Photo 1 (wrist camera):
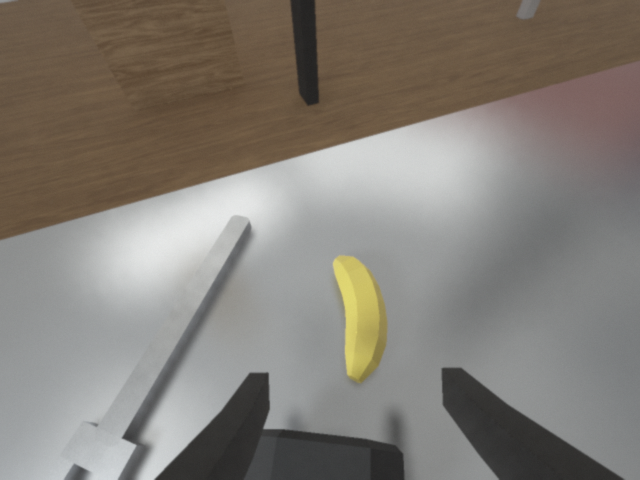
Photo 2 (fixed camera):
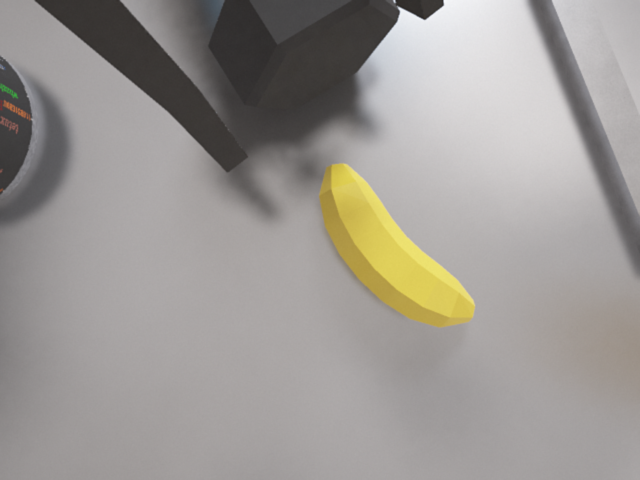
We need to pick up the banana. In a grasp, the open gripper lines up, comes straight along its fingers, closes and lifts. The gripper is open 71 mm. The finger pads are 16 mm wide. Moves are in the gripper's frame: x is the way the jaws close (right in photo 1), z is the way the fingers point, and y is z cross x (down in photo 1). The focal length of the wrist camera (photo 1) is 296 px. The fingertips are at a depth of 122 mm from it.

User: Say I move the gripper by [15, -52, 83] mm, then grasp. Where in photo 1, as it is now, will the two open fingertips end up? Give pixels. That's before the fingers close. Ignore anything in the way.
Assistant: [310, 256] and [413, 253]

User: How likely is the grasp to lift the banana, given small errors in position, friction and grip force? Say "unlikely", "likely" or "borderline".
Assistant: unlikely
